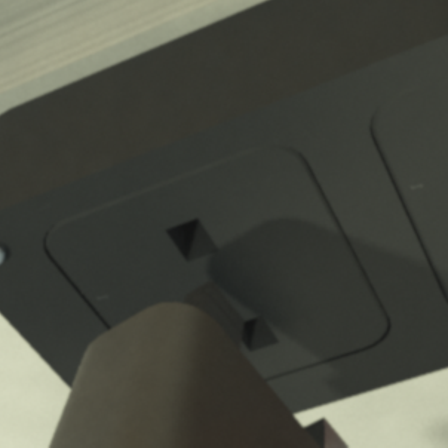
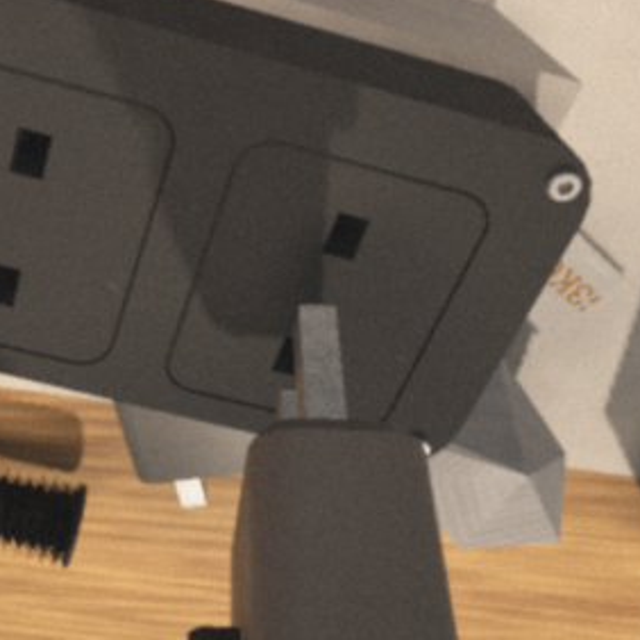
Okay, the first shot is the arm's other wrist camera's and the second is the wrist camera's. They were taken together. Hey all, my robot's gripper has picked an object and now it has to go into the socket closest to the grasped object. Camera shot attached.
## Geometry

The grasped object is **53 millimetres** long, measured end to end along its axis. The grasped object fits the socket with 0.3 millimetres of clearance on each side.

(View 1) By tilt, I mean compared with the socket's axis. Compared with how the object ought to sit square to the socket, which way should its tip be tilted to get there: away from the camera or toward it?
Toward it

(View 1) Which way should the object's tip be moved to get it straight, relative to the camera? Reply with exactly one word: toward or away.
toward

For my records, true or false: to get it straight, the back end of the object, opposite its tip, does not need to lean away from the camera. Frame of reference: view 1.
False

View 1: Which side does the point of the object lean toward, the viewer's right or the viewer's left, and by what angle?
The viewer's right, 11°

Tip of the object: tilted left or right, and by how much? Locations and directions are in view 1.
Right by 11°

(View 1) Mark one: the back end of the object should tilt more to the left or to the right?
right

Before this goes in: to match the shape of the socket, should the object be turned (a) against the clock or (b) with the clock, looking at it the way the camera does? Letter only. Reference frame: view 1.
b

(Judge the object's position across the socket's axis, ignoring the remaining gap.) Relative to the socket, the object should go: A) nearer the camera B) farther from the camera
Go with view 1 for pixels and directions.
B

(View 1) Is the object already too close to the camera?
Yes

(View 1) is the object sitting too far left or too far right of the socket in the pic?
too far right

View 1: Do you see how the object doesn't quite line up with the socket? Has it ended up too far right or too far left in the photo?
It's ended up too far right.

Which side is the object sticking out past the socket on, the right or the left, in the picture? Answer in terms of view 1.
right
